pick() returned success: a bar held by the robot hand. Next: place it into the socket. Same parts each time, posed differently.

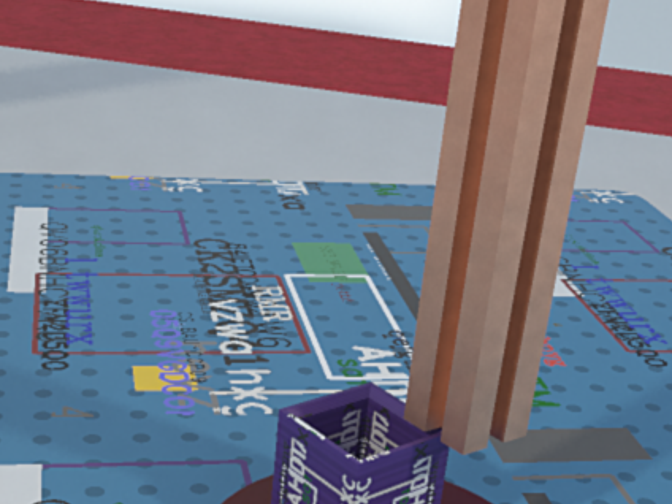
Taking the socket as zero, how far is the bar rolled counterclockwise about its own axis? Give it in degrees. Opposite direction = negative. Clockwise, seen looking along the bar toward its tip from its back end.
-2
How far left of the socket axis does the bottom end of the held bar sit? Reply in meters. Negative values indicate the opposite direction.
-0.0227
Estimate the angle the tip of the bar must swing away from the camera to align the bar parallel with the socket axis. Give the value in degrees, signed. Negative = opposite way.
2
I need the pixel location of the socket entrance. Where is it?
[365, 420]

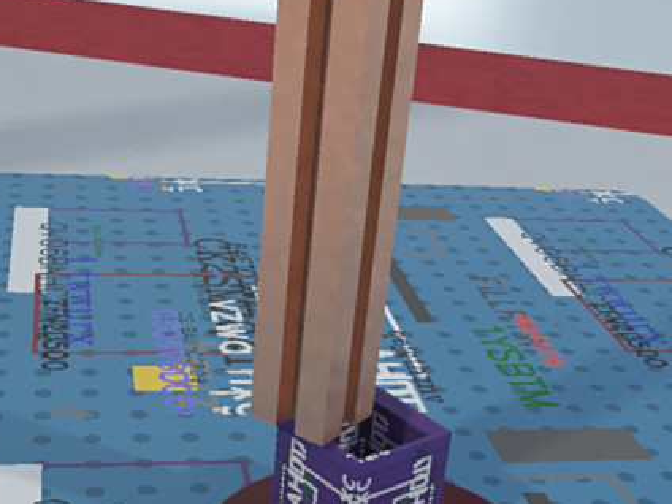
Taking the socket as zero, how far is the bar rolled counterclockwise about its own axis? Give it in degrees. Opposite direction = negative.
16
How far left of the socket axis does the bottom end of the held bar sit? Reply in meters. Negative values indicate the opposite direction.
0.0124
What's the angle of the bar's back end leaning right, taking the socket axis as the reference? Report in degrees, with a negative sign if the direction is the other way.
0
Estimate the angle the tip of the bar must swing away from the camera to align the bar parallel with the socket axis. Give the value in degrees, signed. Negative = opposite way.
0
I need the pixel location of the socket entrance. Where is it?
[365, 420]

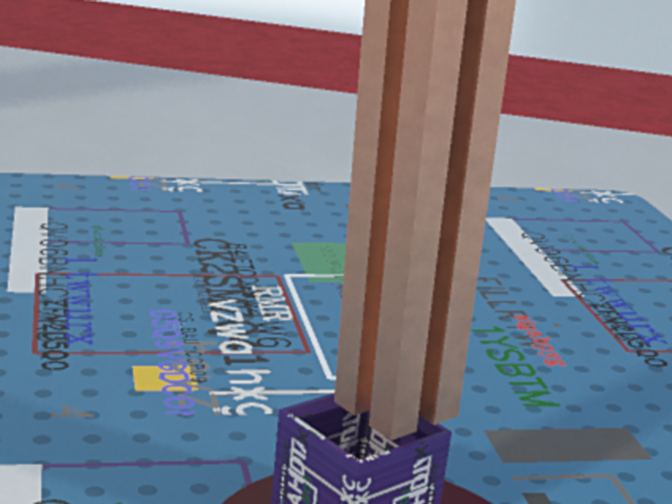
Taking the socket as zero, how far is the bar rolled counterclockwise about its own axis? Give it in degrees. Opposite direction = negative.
-2
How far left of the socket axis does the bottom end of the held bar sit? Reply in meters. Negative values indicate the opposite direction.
-0.0066
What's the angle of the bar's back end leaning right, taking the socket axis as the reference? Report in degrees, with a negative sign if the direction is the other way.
-1
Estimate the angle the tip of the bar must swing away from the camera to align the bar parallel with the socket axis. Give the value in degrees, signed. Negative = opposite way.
-1
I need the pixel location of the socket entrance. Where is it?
[365, 420]

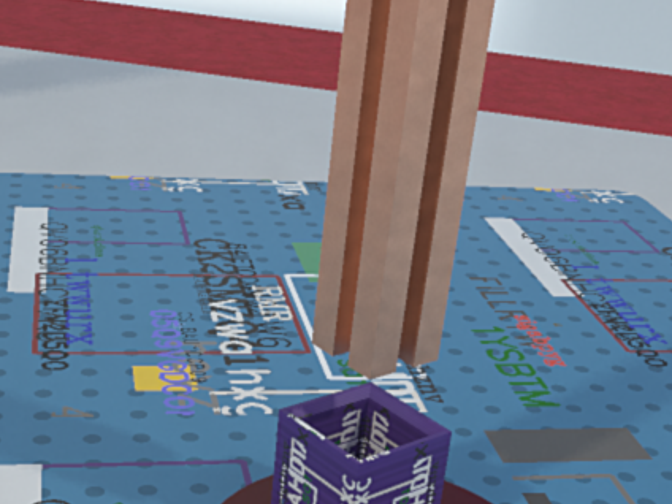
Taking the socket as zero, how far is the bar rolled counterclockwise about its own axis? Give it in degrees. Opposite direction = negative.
0
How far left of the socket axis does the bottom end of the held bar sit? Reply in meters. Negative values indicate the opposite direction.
-0.0002
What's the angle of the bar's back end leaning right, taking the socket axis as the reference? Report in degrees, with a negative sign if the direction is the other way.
0
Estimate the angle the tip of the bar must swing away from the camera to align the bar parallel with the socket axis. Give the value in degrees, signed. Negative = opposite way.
0
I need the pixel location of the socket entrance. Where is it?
[365, 420]

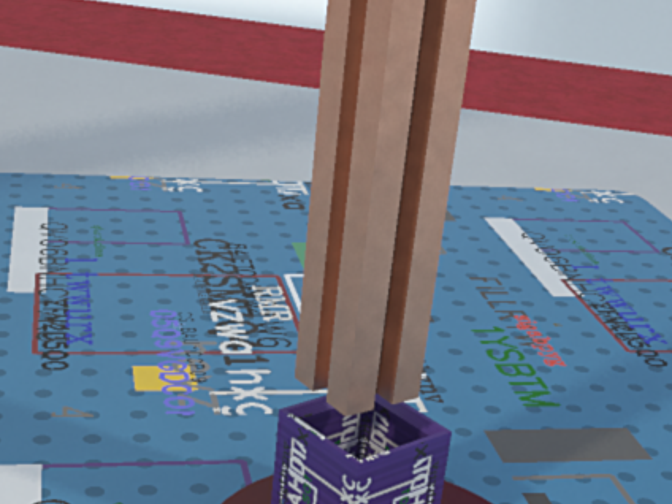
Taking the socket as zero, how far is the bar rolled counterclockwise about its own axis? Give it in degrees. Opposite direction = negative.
-4
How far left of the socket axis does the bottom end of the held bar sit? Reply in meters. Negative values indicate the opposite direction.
0.0029
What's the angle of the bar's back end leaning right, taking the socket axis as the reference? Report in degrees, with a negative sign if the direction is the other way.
0
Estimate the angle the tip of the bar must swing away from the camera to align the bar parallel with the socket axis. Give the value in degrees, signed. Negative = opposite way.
0
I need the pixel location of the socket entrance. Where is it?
[365, 420]

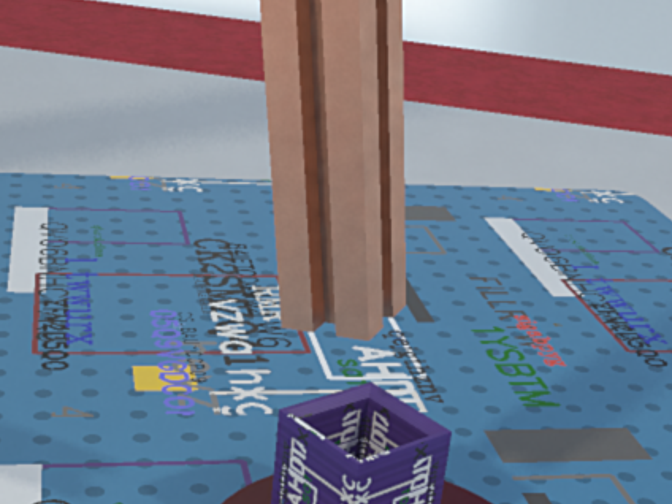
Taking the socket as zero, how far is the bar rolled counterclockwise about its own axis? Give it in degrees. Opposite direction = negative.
25
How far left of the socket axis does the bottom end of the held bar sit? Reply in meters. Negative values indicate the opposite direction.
0.0071
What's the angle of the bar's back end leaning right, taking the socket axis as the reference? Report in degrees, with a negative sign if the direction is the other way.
-8
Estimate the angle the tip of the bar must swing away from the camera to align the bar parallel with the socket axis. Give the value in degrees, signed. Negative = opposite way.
1
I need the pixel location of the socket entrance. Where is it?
[365, 420]

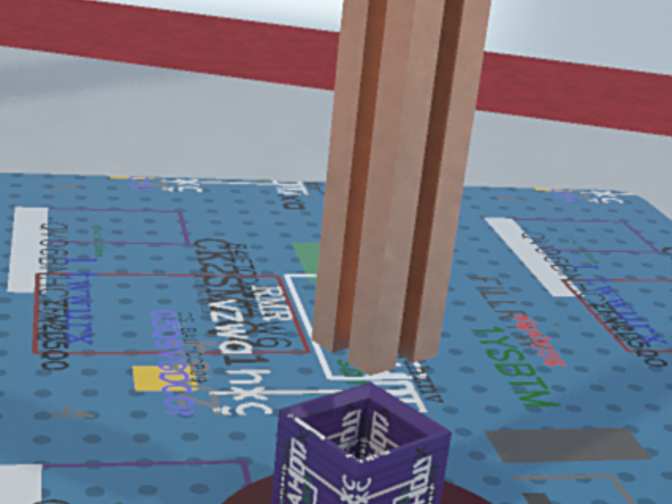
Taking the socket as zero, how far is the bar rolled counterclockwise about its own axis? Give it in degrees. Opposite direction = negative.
0
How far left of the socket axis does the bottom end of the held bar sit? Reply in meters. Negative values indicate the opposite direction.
0.0000
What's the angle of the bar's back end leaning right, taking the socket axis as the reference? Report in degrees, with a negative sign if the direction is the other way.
0
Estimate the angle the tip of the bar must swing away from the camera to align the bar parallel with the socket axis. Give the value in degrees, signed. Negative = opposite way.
0
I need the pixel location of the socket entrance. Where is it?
[365, 420]

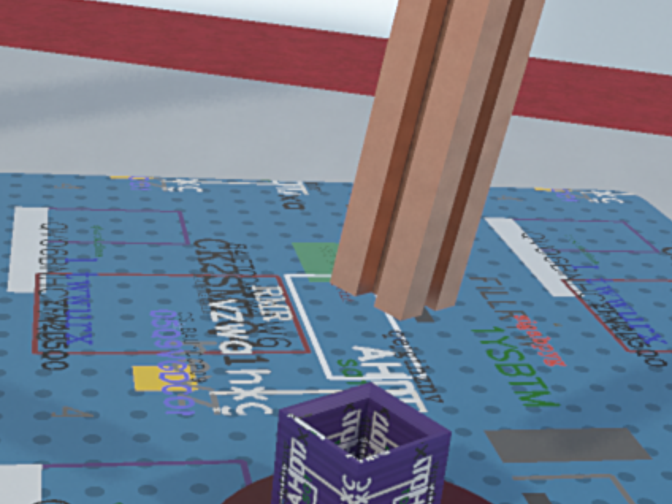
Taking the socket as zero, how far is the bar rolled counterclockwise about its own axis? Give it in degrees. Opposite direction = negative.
10
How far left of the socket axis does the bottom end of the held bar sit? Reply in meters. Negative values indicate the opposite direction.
-0.0026
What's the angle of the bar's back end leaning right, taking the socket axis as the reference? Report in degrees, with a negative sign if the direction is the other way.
7
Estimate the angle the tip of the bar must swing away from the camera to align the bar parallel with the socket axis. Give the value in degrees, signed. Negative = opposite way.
2
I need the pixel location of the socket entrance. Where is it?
[365, 420]
